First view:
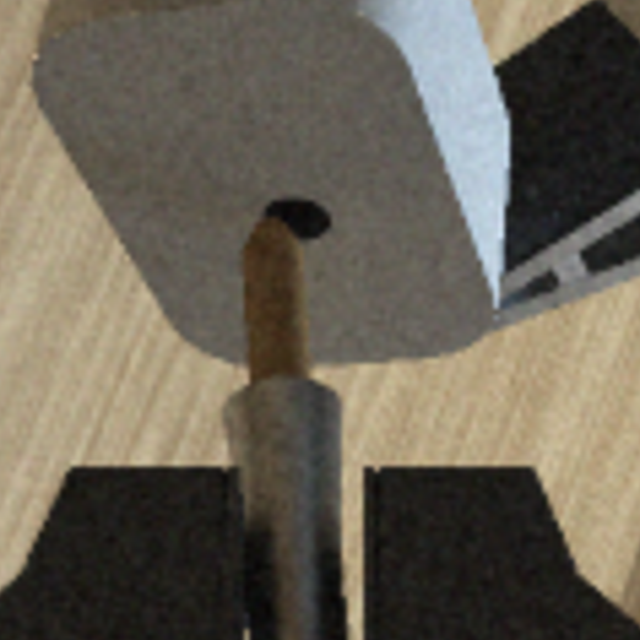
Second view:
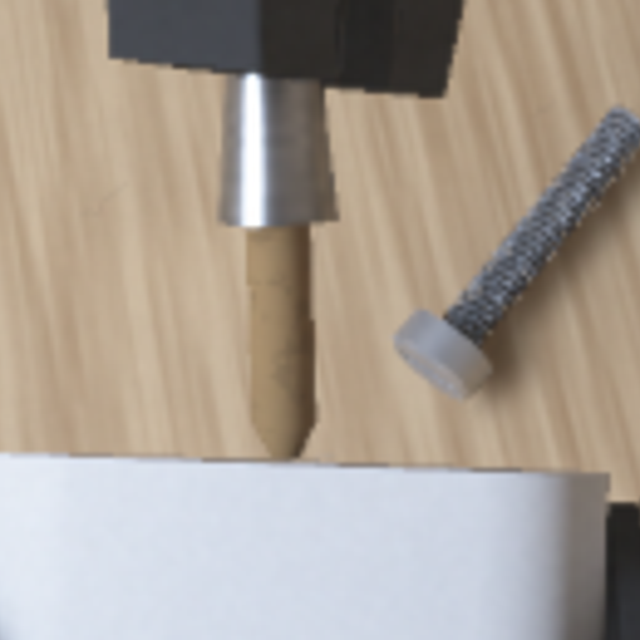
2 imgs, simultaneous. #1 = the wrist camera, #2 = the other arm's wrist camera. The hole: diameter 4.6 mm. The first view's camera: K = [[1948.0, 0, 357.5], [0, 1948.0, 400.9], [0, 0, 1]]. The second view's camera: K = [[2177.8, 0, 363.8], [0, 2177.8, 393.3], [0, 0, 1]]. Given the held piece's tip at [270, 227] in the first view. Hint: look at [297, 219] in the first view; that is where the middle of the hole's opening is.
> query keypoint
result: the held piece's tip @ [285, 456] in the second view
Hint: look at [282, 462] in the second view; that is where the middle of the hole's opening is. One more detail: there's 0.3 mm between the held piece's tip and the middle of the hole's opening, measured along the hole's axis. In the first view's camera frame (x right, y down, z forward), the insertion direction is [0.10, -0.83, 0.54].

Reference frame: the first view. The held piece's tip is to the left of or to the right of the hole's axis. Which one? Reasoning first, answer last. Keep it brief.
Tip at [270, 227], hole at [297, 219]
Gap along the axis ≈ 0.3 mm
Pushed straight in, it lands at [270, 223]
Its miss has a component of 25.1 px to the left
Scale that way ≈ 15.11 px/mm
Offset = 25.1 / 15.11 = 1.7 mm
Answer: left
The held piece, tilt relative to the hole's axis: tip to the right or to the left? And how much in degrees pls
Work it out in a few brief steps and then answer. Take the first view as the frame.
Tip at [270, 227]
30 mm back along its center line: [297, 632]
If it were straight, that would be at [205, 633]
The difference has a component of 90.6 px to the right
At about 17.28 px/mm, that's 90.6 / 17.28 = 5.2 mm
Its tail end leans asin(5.2 / 30) = 10° that way, so its tip points to the left
Answer: 10 degrees left
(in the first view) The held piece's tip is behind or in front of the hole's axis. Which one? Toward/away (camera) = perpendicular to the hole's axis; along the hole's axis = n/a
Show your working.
The first view: tip at [270, 227], hole at [297, 219]
The second view: tip at [285, 456], hole at [282, 462]
Let g be the gap along the axis, d the offset away from the first view's camera, and s the offset to the right in the first view
s ≈ -1.7 mm
In the first view it looks 0.8 mm out along the axis: 0.79 g + 0.61 d = 0.8
In the second view it looks 0.2 mm across the axis (right is positive): -0.84 d - 0.55 s = 0.2
Solving: g = 0.3 mm, d = 0.9 mm
Answer: behind
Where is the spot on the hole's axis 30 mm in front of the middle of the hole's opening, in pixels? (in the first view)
[235, 626]
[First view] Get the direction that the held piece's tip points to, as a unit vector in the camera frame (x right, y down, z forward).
[-0.08, -0.83, 0.55]
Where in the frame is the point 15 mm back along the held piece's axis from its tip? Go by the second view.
[277, 216]
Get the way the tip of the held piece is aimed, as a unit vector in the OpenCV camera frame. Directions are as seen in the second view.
[0.03, 0.99, 0.15]
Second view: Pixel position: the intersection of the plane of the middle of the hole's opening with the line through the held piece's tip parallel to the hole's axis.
[285, 462]
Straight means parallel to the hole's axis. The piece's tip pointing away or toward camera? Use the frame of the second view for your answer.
away
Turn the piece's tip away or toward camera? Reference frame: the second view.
toward
